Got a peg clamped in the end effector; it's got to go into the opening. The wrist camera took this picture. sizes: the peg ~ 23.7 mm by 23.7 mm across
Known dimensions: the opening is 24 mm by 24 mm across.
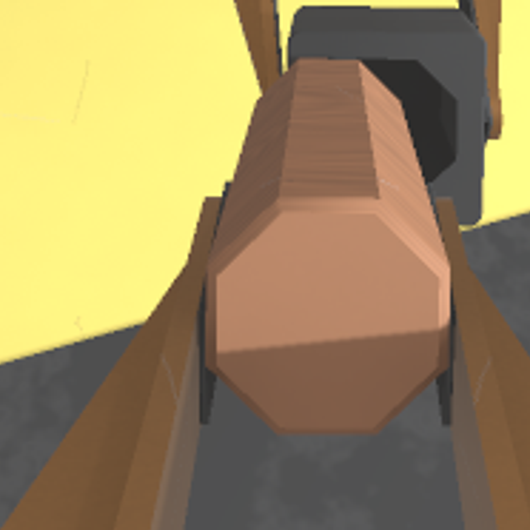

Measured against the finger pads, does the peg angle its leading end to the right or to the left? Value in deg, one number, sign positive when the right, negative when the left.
0
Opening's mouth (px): [385, 129]
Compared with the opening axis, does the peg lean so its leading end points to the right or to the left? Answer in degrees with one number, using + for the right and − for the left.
0
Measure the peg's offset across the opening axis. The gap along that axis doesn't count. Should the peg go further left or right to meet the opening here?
right
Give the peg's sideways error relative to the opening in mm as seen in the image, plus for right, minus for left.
-9.7 mm
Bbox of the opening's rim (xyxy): [314, 58, 457, 199]
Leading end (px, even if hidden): [327, 128]
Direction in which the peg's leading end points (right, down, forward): [-0.02, -0.10, 0.99]
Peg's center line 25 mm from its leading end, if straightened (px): [327, 164]
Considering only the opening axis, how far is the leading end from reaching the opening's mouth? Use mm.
Hard to tell from nearly end-on: about 0 to 20 mm. A side view would settle it.
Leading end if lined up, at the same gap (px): [386, 132]
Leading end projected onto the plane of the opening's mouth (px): [327, 126]
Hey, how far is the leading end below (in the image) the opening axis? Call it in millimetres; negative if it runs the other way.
-0.6
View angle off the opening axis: 13 degrees
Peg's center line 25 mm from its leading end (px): [327, 163]
